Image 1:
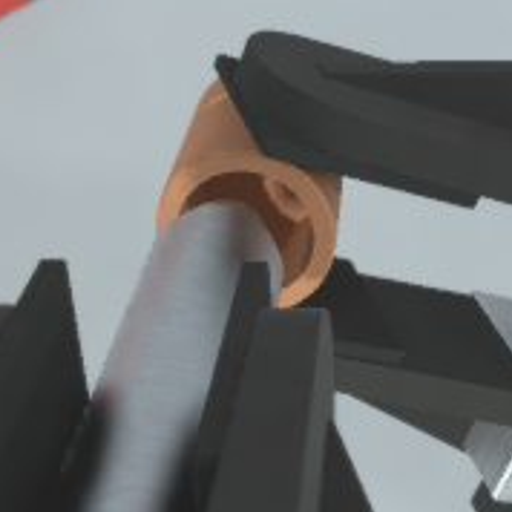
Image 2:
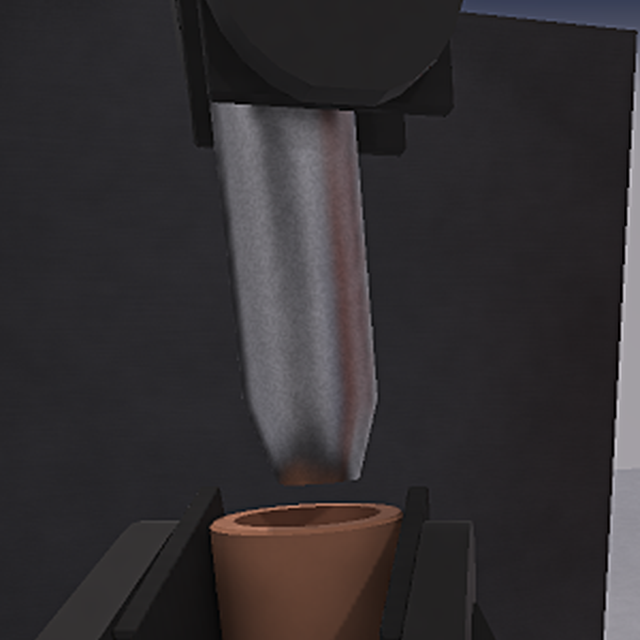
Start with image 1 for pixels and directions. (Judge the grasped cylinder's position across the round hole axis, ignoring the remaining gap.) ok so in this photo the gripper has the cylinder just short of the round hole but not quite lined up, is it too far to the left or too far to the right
too far to the left

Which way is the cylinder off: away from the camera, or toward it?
toward

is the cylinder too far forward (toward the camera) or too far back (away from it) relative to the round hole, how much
too far forward, 1.2 mm
